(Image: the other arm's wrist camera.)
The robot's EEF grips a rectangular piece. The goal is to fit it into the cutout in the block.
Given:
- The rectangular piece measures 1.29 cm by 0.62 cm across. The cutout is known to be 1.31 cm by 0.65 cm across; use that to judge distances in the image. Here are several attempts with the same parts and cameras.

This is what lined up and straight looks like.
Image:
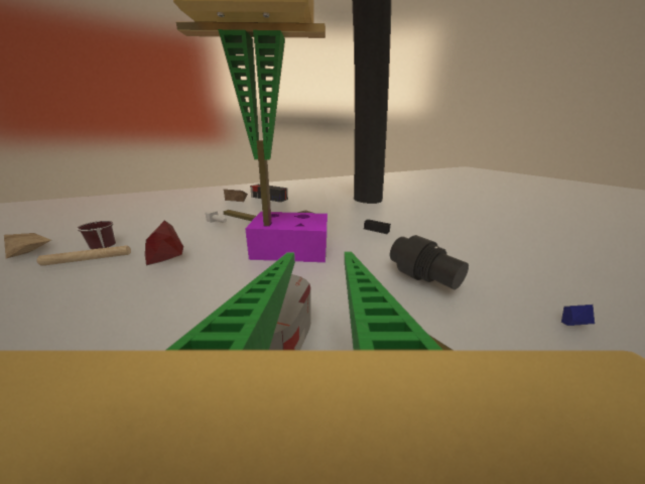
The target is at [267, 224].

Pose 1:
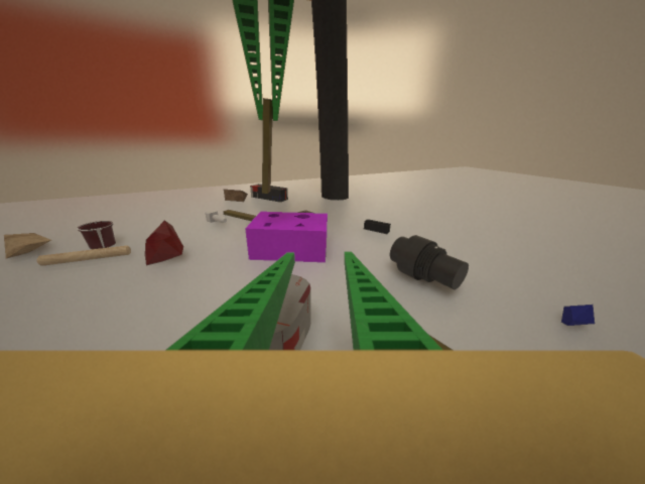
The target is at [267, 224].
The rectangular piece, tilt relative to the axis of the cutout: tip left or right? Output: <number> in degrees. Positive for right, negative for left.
-5
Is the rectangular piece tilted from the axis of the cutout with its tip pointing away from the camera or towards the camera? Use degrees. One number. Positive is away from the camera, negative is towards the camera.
5
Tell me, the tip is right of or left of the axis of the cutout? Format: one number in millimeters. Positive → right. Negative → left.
1.1
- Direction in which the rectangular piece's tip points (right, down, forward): [-0.12, 0.88, 0.46]

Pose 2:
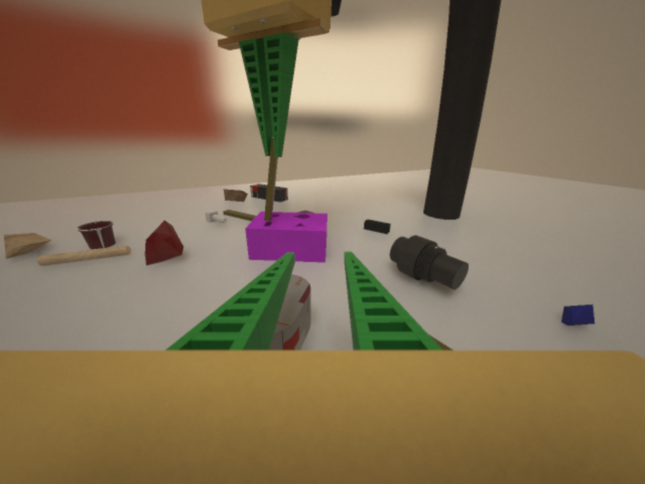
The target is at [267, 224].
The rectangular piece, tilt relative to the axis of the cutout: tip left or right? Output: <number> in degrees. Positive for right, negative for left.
-9
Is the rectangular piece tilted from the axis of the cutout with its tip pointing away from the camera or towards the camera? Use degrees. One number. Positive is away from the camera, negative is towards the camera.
-13
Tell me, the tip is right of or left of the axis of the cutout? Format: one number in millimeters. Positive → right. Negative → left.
0.5
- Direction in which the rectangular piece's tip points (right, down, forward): [-0.13, 0.98, 0.16]

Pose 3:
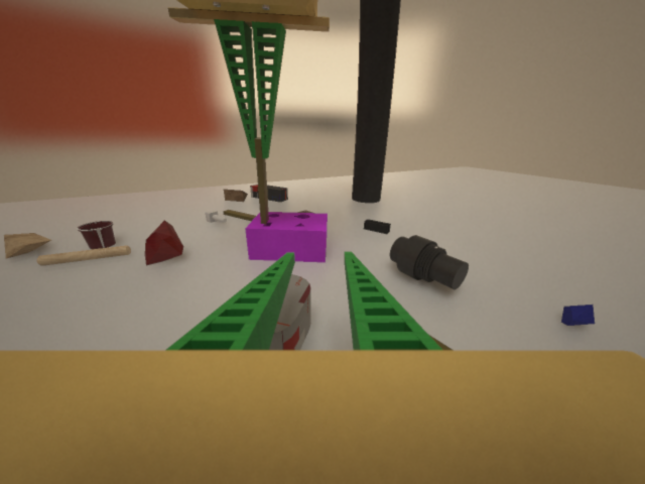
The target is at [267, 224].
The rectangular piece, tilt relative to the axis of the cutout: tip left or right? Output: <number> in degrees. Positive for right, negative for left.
-1
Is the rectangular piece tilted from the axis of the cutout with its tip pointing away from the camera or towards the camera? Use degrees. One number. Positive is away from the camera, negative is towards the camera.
5
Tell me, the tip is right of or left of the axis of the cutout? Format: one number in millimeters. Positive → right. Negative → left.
-2.8
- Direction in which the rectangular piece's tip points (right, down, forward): [-0.06, 0.87, 0.49]

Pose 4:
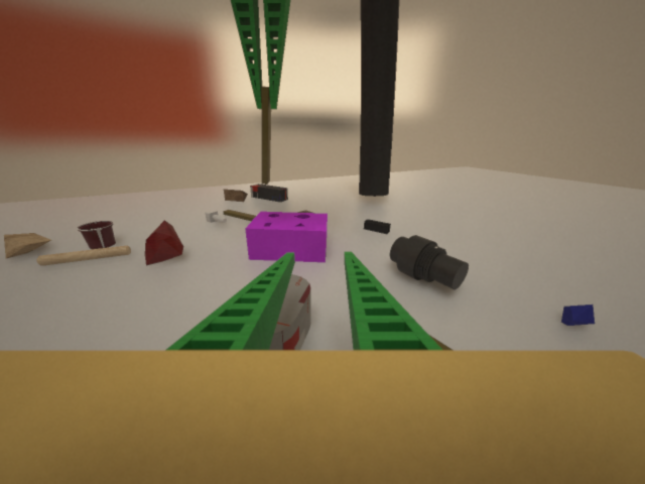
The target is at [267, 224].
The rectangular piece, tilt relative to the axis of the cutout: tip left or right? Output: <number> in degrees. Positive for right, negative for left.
-4
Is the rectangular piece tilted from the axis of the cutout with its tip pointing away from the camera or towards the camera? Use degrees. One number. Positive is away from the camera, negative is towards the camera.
8
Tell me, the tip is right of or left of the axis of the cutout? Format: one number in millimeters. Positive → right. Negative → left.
1.3
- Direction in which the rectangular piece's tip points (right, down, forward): [-0.13, 0.85, 0.51]

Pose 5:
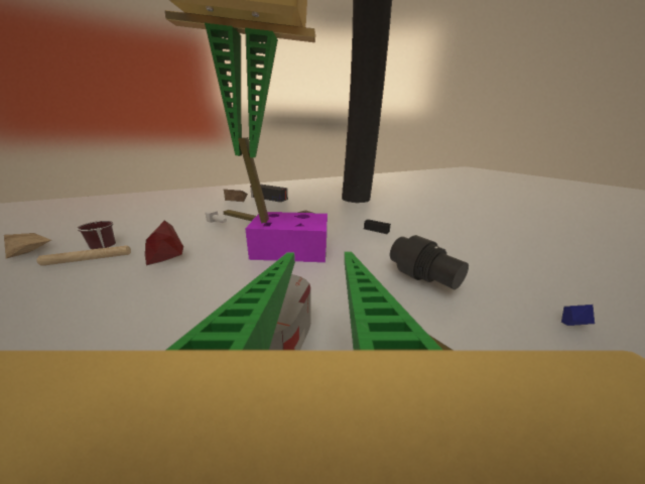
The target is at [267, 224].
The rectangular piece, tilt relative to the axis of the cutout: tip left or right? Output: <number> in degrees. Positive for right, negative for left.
10
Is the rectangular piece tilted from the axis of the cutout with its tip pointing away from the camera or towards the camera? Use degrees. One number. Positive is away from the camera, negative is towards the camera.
-3
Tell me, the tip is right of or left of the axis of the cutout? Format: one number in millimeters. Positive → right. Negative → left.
-2.5
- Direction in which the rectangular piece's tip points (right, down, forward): [0.16, 0.91, 0.39]

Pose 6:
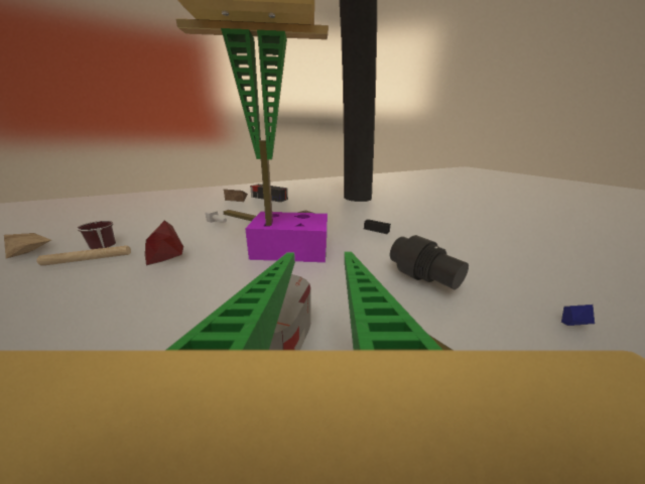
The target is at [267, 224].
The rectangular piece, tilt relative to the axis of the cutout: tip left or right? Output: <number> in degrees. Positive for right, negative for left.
0
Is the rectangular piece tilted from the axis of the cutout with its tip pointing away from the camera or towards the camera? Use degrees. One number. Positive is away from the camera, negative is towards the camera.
0
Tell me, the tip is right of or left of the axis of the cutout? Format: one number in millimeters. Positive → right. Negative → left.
2.0
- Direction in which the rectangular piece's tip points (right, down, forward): [-0.02, 0.91, 0.41]

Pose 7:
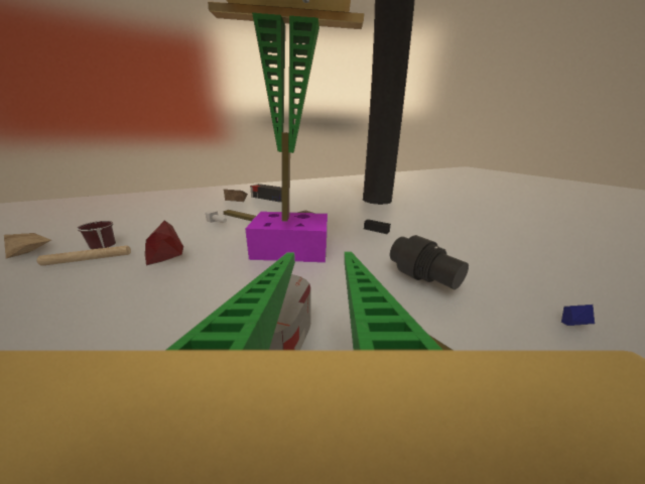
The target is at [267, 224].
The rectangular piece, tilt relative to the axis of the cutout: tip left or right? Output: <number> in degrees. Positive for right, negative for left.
-3
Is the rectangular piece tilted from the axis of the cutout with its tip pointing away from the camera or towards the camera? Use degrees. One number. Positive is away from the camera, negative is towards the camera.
1
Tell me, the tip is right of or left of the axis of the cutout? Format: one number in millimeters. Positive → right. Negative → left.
19.8
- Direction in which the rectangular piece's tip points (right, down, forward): [-0.07, 0.91, 0.42]
